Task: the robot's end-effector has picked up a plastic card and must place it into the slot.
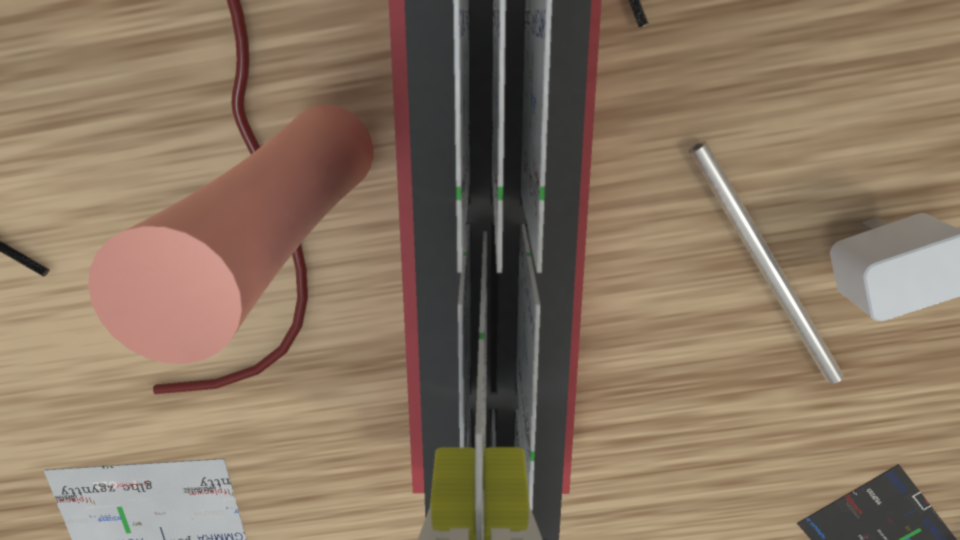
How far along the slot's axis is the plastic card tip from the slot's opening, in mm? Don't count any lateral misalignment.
3 mm
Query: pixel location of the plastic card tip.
(485, 318)
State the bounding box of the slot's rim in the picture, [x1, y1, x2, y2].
[490, 226, 498, 392]
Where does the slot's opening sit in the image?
(494, 313)
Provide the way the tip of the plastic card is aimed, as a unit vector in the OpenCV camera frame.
[0.02, -0.41, 0.91]
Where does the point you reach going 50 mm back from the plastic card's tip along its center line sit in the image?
(482, 428)
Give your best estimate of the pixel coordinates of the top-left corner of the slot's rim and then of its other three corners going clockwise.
(491, 226), (498, 226), (496, 392), (490, 392)
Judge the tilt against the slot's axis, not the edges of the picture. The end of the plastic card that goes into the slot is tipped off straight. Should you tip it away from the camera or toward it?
away
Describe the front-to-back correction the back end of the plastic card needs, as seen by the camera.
Leaning toward the camera
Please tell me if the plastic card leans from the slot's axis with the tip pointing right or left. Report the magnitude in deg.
Right, 0.9 deg
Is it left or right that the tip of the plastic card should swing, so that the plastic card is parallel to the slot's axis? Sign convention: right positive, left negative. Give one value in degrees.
-0.9
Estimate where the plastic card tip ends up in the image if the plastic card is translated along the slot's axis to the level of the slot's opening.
(485, 313)
